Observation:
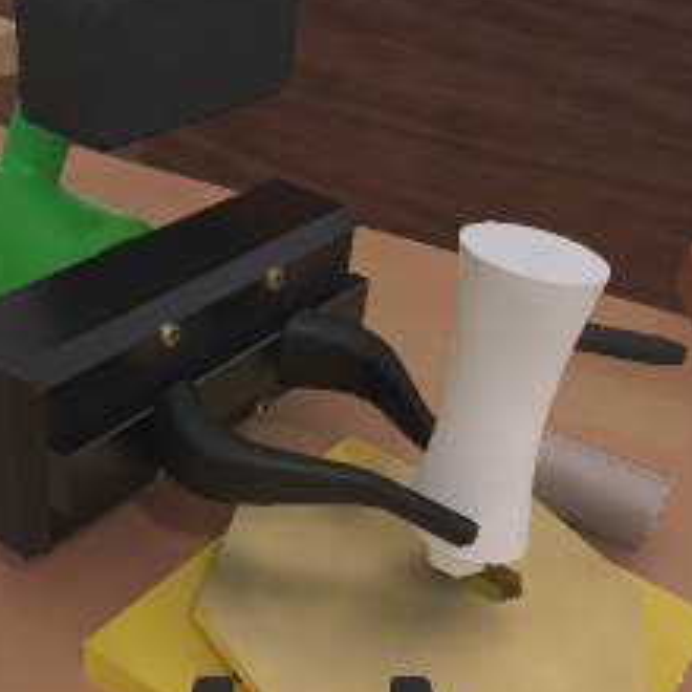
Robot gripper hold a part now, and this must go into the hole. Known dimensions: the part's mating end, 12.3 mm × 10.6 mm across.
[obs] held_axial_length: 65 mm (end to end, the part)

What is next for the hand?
Move the part 8.2 mm to the right. Then push it straight in.

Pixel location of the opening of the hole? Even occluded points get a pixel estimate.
[492, 580]

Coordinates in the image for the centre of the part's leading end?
[455, 558]

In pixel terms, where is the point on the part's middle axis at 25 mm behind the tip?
[481, 455]

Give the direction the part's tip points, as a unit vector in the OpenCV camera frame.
[-0.11, 0.79, 0.60]

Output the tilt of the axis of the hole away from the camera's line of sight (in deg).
50

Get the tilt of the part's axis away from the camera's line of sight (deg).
52

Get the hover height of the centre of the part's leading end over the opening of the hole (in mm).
2.4

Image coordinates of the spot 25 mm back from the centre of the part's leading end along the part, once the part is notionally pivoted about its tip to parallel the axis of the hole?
[484, 457]

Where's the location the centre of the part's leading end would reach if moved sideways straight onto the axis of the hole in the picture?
[495, 571]

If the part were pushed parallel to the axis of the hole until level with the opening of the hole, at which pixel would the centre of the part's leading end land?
[452, 567]
